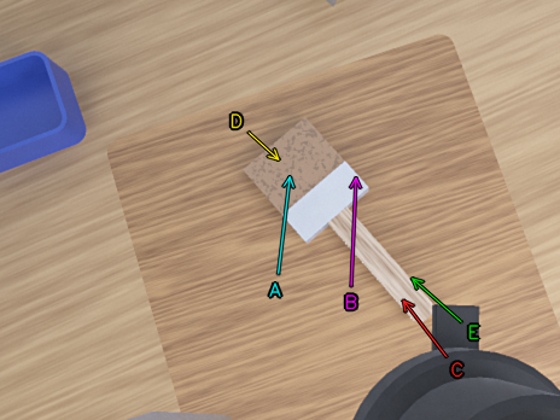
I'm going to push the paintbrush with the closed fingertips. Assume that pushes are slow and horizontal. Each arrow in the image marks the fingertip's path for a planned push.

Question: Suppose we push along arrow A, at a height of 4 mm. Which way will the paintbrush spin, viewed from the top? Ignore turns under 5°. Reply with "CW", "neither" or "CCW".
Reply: CW
